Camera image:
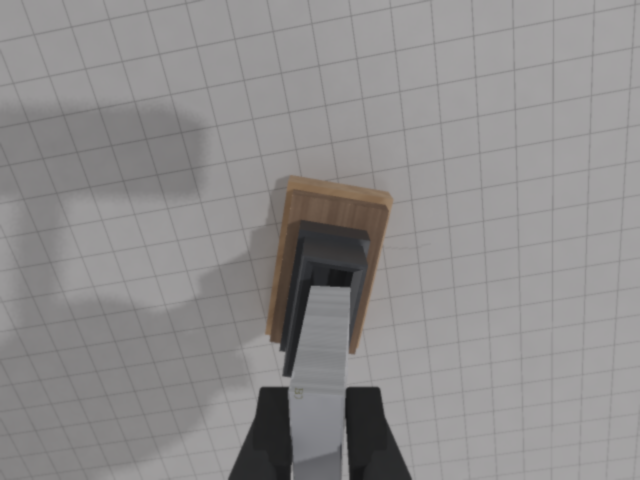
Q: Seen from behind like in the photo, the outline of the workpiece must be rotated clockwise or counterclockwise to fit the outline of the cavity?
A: clockwise
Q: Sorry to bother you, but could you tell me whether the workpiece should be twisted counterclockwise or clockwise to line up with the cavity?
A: Clockwise
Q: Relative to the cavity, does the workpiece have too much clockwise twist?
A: No.
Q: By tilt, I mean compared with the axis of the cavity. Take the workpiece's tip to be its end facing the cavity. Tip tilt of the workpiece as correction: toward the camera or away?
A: As correction, the tip should be tilted 7° away from the camera.
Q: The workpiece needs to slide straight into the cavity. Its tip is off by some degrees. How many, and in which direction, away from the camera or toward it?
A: 7 degrees, toward the camera.
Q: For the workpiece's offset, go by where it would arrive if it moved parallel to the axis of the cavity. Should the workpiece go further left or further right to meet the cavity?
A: left
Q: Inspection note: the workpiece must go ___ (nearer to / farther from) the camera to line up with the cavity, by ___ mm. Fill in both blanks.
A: Nearer to, 0.9 mm
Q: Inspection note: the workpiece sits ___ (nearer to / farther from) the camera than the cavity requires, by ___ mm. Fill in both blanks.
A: Farther from, 0.9 mm
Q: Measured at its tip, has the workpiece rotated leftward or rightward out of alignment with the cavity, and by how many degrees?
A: Rightward, 6°
